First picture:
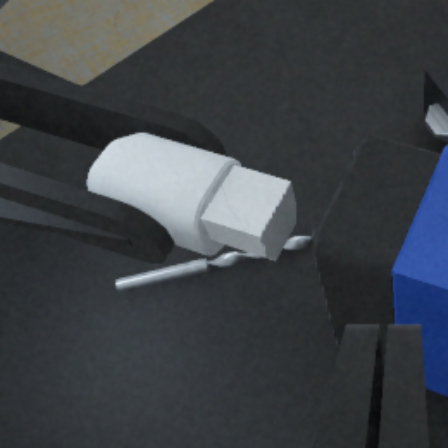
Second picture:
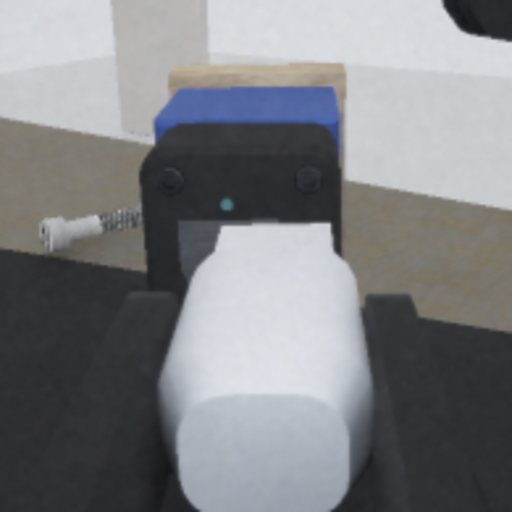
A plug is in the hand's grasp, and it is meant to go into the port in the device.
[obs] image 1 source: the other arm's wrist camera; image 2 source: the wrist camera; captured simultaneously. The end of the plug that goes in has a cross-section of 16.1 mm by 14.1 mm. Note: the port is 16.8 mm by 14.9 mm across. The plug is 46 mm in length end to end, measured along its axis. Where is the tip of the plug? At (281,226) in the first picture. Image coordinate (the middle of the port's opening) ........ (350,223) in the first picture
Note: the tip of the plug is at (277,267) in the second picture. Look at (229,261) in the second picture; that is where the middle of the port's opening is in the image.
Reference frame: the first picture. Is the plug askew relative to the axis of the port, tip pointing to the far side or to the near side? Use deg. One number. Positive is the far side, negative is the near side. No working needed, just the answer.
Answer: 0
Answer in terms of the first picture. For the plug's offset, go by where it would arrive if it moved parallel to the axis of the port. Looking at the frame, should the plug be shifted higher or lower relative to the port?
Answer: Higher
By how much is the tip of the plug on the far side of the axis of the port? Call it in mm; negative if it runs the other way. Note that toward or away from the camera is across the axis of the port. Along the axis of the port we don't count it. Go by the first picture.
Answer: -8
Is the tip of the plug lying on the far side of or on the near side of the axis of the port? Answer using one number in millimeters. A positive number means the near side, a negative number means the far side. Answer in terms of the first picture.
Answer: 8
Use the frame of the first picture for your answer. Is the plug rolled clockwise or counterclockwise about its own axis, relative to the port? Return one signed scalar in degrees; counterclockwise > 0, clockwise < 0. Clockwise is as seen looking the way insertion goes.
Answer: 1
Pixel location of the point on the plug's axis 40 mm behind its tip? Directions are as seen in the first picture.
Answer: (134,180)
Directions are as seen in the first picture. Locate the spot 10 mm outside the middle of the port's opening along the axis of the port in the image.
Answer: (313,212)
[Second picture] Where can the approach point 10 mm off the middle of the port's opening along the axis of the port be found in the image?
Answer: (223,285)
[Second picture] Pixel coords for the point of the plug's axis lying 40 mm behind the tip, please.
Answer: (266,422)
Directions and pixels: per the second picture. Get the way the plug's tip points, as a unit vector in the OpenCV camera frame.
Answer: [0.02, -0.33, 0.94]
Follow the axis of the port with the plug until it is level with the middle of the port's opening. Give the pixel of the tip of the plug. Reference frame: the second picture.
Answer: (280,236)
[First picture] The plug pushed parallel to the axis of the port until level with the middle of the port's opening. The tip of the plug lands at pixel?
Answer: (334,242)
